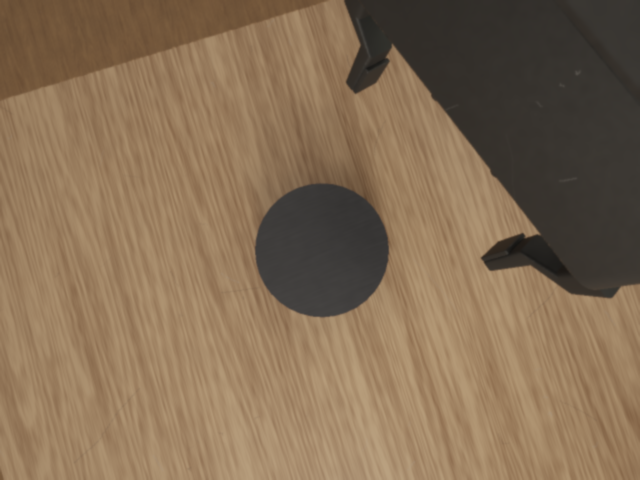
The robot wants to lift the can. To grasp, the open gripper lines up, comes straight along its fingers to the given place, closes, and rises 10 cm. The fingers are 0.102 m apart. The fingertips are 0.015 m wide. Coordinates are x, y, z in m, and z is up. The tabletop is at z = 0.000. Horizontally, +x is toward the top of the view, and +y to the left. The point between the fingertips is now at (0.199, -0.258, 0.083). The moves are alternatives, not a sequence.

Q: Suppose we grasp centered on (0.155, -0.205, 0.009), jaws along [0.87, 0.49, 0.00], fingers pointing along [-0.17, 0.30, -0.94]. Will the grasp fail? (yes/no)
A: no

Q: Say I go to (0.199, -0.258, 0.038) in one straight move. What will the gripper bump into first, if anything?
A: Nothing

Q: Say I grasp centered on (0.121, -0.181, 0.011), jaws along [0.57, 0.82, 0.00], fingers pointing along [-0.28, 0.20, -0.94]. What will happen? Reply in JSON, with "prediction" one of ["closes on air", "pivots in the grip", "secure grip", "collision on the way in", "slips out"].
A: {"prediction": "slips out"}

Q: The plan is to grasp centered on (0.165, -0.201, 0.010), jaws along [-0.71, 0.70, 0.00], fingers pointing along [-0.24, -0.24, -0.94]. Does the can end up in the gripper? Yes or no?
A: Yes

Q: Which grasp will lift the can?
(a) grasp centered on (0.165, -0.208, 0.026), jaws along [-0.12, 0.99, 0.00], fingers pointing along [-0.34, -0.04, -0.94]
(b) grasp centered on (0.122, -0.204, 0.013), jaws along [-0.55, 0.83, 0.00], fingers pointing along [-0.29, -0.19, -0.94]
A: (a)

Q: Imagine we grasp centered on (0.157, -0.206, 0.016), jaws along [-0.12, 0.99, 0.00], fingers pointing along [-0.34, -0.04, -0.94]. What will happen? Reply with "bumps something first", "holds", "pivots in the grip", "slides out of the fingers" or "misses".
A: holds

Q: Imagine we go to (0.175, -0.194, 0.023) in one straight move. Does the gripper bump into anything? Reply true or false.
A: true

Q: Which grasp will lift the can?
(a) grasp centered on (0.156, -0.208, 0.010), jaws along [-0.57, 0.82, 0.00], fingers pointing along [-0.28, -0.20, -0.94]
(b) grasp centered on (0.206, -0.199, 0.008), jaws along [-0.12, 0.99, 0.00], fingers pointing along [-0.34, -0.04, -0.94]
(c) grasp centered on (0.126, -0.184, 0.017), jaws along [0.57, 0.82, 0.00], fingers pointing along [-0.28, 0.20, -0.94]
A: (a)

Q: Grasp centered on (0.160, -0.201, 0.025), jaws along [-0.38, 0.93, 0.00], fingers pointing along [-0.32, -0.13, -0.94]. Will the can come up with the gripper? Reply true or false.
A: true

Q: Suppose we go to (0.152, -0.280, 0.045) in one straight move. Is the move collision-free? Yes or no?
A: Yes

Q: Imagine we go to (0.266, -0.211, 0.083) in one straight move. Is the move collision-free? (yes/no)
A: yes
